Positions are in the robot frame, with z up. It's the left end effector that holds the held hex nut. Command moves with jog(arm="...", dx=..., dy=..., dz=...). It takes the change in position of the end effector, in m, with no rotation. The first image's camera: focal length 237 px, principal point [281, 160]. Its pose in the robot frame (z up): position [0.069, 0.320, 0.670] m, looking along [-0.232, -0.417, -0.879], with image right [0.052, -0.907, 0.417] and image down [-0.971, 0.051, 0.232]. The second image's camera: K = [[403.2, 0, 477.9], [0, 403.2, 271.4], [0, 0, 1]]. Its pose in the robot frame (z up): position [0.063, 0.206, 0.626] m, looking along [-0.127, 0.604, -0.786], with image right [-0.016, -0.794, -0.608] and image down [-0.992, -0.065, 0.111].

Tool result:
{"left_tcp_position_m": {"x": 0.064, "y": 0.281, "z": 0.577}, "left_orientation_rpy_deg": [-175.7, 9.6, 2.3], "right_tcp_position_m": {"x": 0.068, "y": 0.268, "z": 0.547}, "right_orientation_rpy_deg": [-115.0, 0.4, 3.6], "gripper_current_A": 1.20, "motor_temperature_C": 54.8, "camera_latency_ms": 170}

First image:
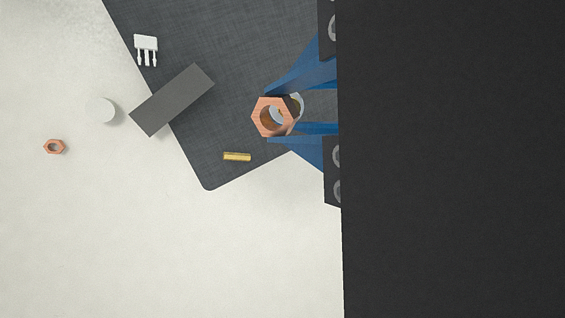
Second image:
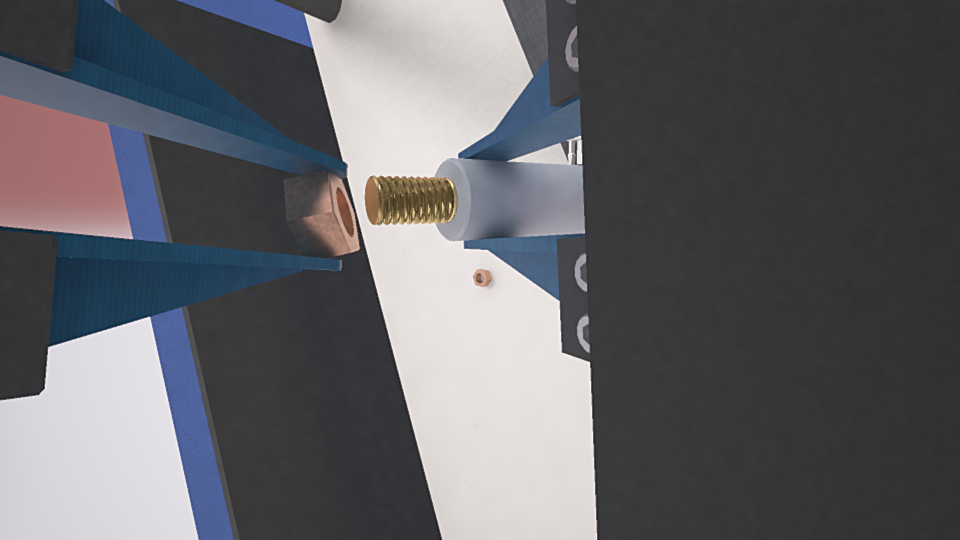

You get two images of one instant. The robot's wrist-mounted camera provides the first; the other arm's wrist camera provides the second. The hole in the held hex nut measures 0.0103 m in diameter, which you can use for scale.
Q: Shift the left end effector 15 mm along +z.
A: jog(arm="left", dx=0.000, dy=0.000, dz=0.015)

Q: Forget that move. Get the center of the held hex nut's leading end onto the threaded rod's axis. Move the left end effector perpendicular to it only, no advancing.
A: jog(arm="left", dx=0.002, dy=-0.004, dz=0.002)
